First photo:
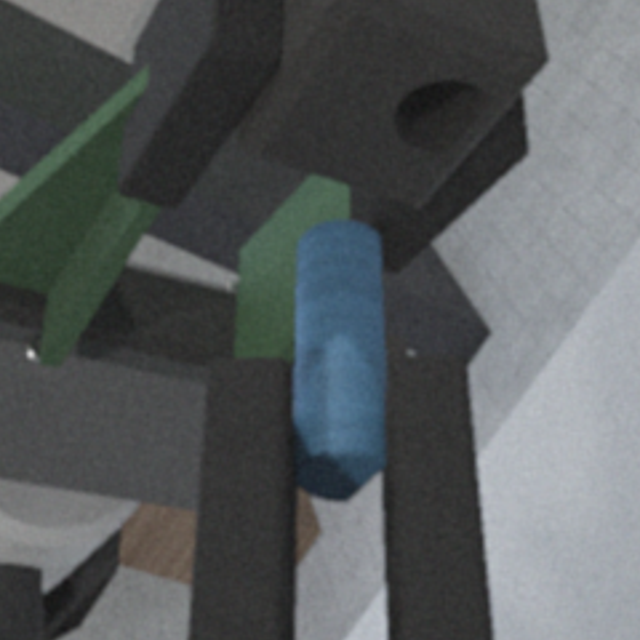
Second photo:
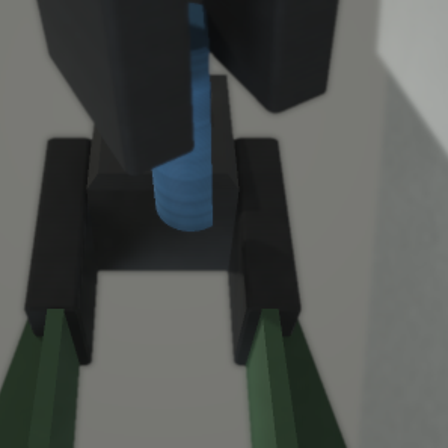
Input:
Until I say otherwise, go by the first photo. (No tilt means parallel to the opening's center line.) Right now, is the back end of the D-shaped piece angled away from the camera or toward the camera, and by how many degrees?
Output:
Toward the camera, 4.5 degrees

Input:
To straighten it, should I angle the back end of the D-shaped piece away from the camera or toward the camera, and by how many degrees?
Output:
Away from the camera, 4.5 degrees

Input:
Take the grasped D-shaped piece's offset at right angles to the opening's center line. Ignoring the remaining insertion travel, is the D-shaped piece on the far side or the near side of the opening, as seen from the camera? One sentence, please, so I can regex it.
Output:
It is on the far side.

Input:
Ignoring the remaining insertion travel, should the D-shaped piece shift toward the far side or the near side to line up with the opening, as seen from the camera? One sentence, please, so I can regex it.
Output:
It should shift toward the near side.

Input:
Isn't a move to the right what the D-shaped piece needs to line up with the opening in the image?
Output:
Yes

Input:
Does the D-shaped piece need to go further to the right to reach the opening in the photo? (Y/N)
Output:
Y

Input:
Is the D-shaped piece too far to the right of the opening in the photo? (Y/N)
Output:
N
